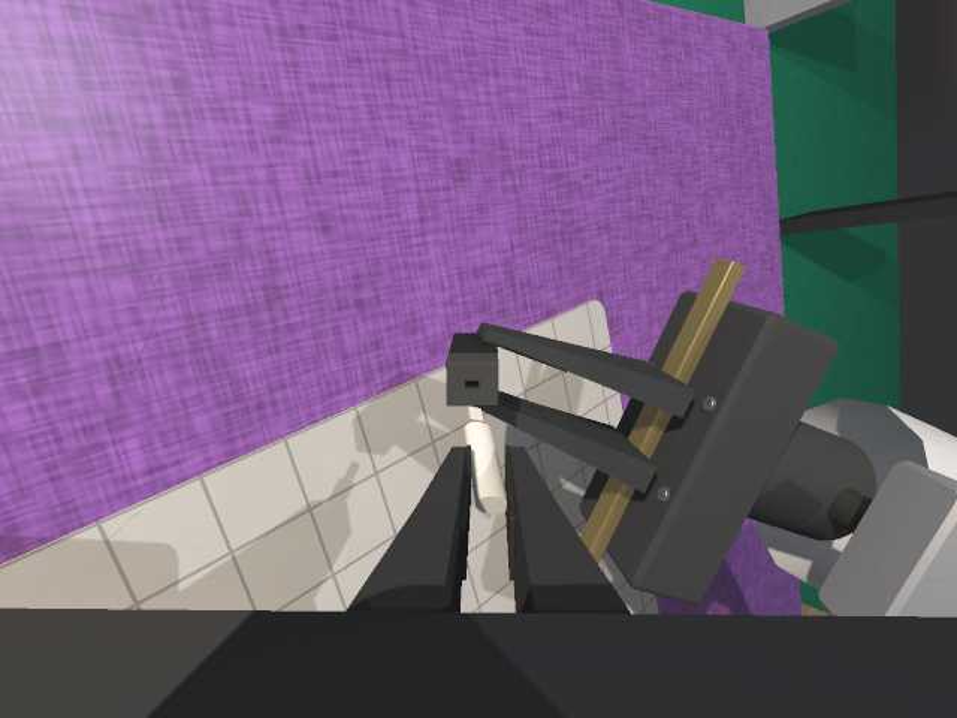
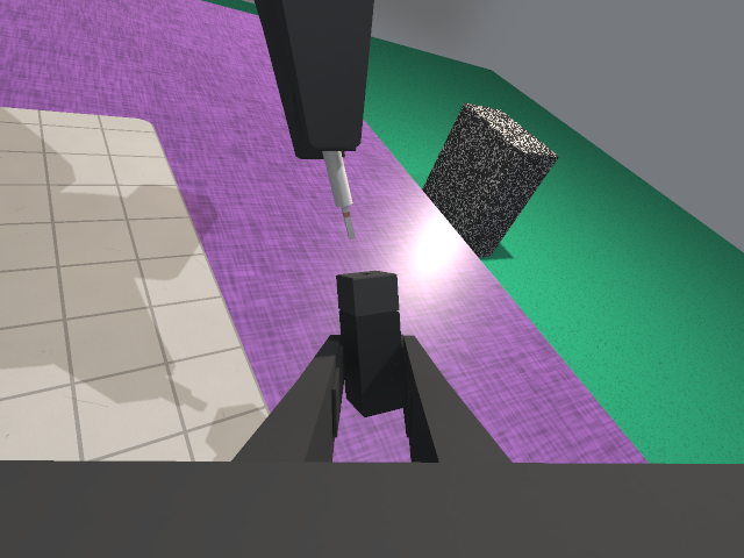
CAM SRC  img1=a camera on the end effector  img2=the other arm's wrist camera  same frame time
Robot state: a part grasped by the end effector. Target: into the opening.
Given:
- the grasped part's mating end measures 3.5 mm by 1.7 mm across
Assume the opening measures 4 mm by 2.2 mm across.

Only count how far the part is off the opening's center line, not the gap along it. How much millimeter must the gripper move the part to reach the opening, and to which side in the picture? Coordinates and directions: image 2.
3 mm to the right
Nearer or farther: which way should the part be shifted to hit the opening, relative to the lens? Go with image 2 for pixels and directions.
Farther
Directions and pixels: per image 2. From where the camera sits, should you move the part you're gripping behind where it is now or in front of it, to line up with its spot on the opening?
Behind
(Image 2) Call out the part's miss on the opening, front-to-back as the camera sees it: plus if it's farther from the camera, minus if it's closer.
-2 mm
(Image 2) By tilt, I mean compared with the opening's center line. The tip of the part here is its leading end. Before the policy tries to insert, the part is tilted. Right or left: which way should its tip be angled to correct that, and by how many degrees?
Left, 9 degrees
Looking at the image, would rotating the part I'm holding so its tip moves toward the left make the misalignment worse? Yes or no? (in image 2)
No
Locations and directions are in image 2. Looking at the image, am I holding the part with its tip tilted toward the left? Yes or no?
No
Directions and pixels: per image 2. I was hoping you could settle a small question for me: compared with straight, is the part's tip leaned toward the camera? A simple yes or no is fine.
No
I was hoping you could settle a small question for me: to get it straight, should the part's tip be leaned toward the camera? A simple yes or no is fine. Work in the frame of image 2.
Yes
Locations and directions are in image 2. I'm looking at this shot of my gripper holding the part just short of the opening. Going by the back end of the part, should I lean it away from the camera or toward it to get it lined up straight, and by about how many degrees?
Away from the camera, 11°
